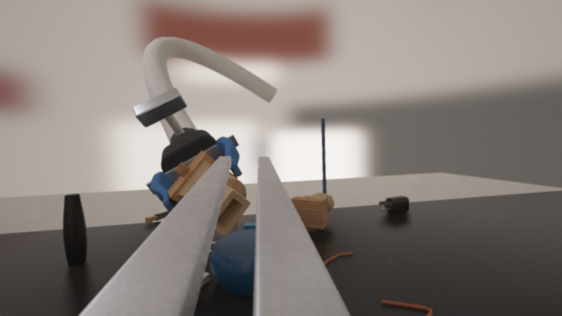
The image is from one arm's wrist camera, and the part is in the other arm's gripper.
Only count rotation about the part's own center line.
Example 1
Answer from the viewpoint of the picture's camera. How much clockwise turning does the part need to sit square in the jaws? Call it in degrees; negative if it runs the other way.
+19.8
